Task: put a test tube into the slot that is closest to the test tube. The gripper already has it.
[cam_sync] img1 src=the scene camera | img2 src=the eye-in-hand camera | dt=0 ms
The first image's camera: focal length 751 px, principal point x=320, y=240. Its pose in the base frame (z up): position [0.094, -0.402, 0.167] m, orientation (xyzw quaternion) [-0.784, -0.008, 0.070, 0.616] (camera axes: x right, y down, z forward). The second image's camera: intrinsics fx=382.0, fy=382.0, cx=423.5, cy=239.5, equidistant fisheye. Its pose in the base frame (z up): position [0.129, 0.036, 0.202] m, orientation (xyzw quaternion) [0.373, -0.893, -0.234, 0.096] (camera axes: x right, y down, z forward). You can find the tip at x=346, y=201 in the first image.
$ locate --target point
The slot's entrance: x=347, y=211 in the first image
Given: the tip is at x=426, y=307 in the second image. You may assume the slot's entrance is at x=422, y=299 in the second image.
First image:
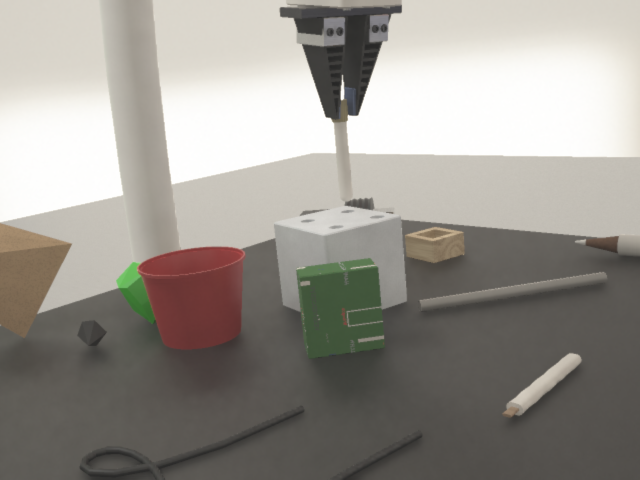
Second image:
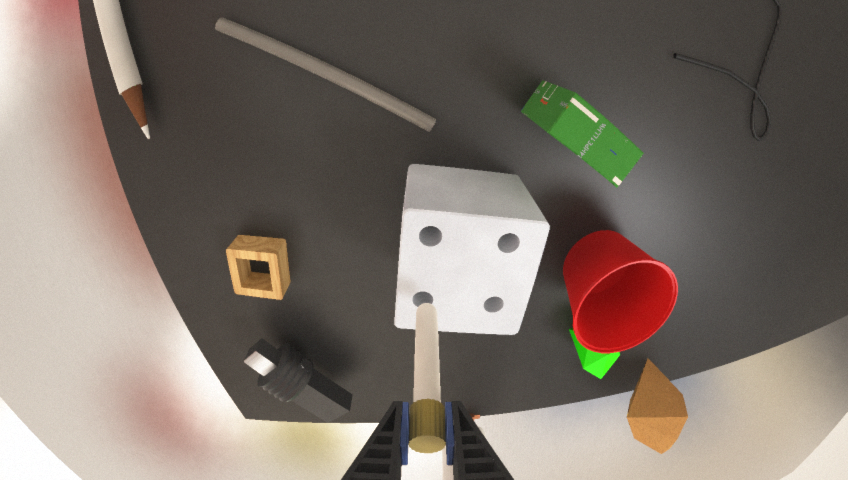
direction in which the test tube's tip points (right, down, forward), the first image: [0.09, 0.97, 0.24]
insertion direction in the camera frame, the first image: [0.10, 0.97, 0.23]
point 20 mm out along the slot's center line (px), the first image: x=344, y=183
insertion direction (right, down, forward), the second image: [0.00, -0.49, 0.87]
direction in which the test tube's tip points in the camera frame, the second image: [0.00, -0.48, 0.88]
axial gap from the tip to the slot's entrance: 7.7 mm
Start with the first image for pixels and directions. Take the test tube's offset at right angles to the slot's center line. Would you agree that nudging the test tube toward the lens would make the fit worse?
Yes
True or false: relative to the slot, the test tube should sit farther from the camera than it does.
True
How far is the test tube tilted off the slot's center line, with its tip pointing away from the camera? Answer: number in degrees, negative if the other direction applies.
0.5
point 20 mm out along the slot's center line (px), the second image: x=422, y=329
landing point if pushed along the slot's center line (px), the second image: x=426, y=296
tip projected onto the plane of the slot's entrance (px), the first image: x=347, y=212
